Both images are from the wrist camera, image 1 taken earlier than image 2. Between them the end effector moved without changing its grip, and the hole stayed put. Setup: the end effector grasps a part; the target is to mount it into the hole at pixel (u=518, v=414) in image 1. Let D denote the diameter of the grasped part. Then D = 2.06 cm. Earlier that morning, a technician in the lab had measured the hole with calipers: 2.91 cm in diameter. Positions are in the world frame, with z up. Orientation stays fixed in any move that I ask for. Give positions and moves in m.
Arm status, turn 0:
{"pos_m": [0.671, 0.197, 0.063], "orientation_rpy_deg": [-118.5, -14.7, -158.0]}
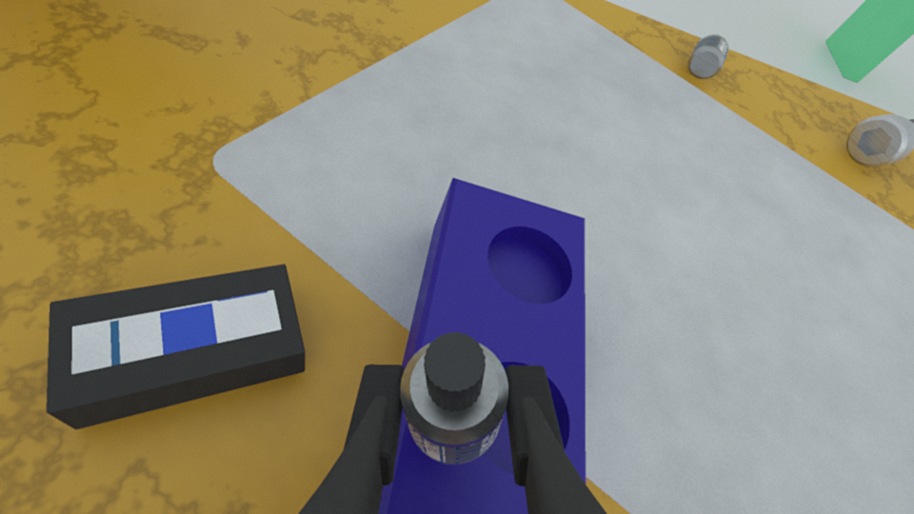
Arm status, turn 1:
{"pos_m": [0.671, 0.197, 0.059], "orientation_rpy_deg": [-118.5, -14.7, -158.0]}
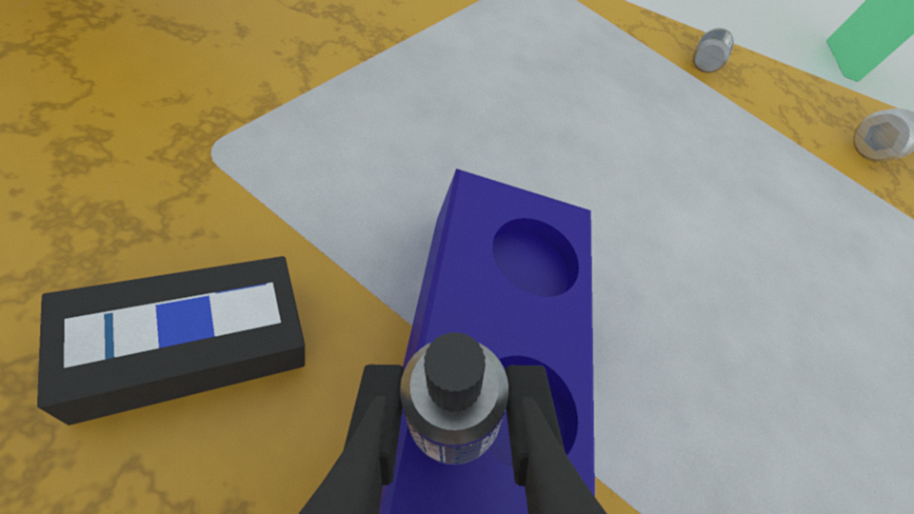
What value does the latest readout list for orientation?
[-118.5, -14.7, -158.0]
